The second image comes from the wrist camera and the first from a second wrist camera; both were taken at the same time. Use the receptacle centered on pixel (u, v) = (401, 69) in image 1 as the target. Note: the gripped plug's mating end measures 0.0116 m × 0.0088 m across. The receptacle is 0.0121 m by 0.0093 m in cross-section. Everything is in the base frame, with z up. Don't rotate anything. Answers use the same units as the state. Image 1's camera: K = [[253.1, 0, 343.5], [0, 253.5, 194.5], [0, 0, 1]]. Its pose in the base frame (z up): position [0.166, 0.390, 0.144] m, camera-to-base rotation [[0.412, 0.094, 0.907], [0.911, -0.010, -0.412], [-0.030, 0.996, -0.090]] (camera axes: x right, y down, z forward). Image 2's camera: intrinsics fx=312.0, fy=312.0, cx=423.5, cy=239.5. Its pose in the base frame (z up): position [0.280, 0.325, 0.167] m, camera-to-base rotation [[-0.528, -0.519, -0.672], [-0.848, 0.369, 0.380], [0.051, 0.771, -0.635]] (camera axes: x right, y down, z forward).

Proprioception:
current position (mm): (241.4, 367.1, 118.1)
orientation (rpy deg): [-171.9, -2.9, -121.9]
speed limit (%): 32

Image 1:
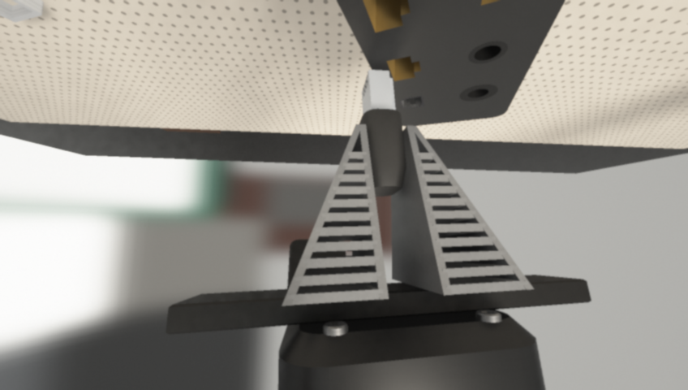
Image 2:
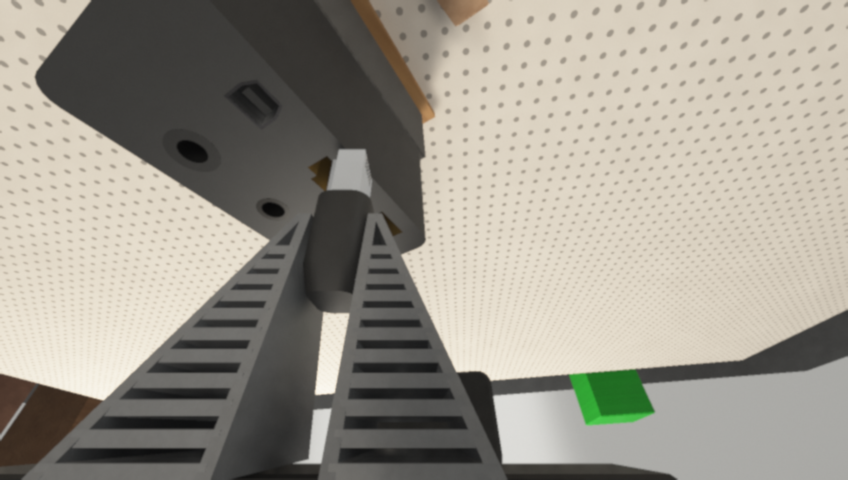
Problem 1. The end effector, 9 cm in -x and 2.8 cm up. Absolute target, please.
(151.4, 367.1, 146.1)
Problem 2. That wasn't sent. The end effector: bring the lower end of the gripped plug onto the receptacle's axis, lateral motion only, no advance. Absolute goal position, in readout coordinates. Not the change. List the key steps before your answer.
Now at (241.4, 367.1, 118.1)
Move by (-0.2, 9.2, 0.0)
x: 241.4 - 0.2 = 241.2
y: 367.1 + 9.2 = 376.3
z: 118.1 + 0.0 = 118.1
Answer: (241.2, 376.3, 118.1)
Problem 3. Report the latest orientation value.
[-171.9, -2.9, -121.9]
